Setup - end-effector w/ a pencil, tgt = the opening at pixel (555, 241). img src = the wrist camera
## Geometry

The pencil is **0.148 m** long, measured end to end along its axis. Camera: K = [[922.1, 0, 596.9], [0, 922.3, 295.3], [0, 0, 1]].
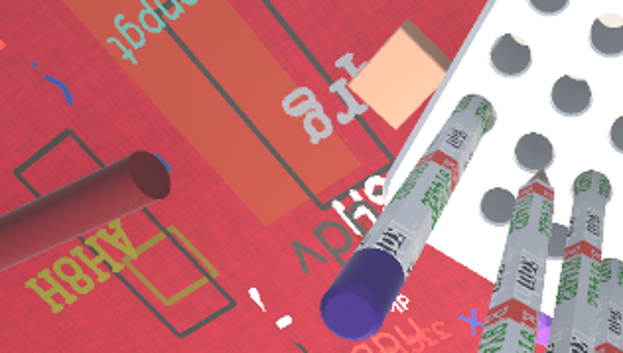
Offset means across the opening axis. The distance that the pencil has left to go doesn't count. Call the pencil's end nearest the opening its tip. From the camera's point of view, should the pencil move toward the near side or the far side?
Toward the far side.
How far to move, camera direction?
21.2 mm away from the camera.
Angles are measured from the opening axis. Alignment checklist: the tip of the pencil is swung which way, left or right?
left
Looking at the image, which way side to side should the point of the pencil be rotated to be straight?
Right
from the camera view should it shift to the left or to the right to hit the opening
to the right
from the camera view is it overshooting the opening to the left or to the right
to the left
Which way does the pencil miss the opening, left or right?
left
